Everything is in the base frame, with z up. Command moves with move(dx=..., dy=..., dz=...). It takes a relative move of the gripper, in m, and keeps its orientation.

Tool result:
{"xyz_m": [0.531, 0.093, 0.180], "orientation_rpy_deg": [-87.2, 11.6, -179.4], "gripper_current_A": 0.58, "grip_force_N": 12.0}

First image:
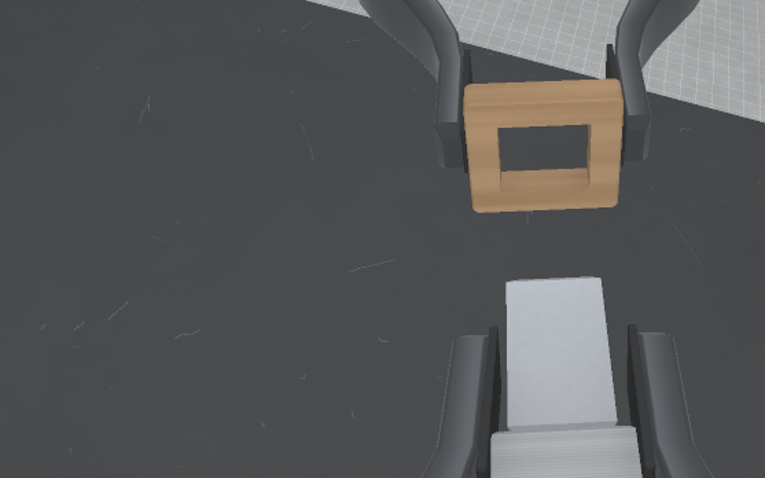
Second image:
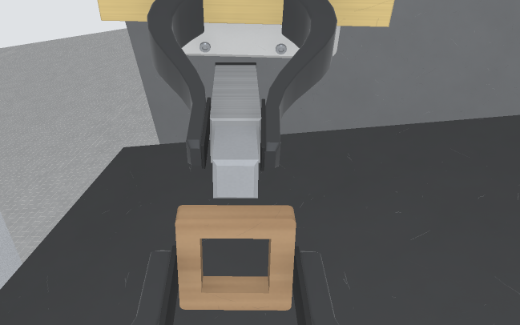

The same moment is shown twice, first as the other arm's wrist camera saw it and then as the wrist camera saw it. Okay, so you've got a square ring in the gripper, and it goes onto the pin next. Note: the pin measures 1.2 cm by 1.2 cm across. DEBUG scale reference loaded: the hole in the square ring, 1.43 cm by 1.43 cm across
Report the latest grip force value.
12.0 N
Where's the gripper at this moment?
[0.531, 0.093, 0.180]
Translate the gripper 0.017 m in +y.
move(dx=0.000, dy=0.017, dz=0.000)
